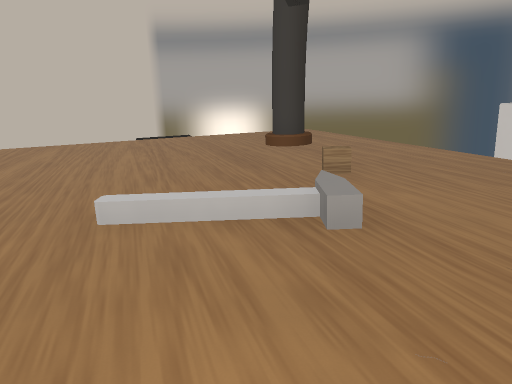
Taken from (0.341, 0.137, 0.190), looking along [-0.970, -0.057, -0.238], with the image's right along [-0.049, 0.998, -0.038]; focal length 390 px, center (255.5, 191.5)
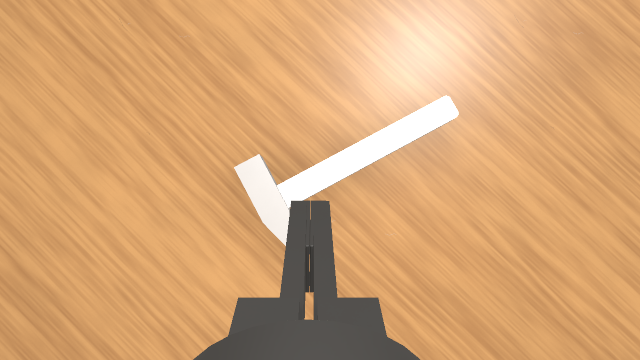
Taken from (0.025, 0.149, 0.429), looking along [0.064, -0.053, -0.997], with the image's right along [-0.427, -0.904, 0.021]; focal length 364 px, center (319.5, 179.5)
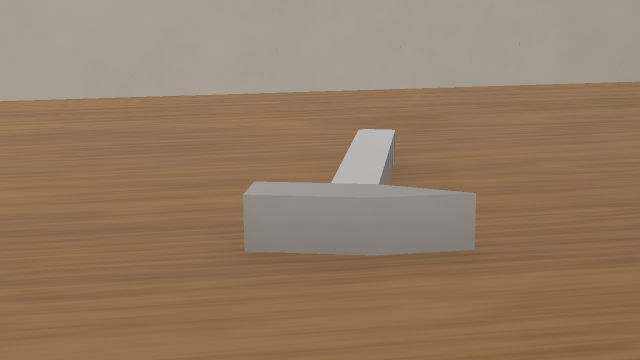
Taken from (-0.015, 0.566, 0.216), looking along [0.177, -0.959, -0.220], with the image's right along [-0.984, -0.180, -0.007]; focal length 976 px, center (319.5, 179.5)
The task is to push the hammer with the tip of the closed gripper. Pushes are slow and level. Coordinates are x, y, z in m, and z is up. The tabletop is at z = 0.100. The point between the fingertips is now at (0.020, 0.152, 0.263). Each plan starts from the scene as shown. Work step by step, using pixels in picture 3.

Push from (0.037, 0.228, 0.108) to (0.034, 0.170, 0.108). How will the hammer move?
Center of mass: (342, 212)
Path: (347, 262) to (374, 221)
Looking along the push, its line passes 0.014 m right of the center of mass.
Pushing on the right turns it counterclockwise.
Answer: It slides, and turns counterclockwise by about 20° (seen from above).

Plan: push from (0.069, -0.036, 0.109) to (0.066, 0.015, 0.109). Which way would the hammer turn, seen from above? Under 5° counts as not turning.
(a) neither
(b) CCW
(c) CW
Center of mass: (342, 212)
Path: (361, 133) to (353, 148)
Looking along the push, its line passes 0.009 m right of the center of mass.
The fingertip meets that side 45° from head-on, so it slides along it, and the force ends up near the center of mass.
Answer: a
